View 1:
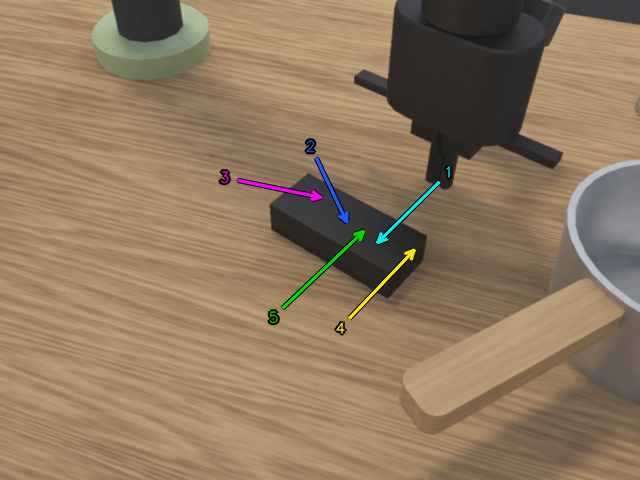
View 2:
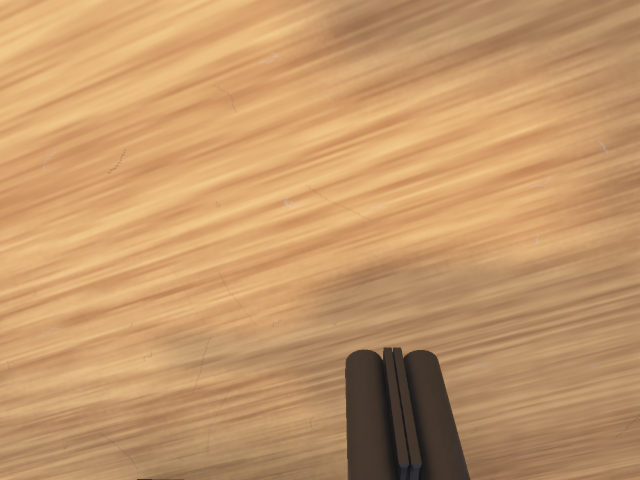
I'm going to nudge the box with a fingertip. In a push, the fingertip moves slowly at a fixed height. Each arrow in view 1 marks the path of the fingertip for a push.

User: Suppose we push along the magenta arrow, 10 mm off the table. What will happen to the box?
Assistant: It slides, and turns clockwise by about 15° (seen from above).
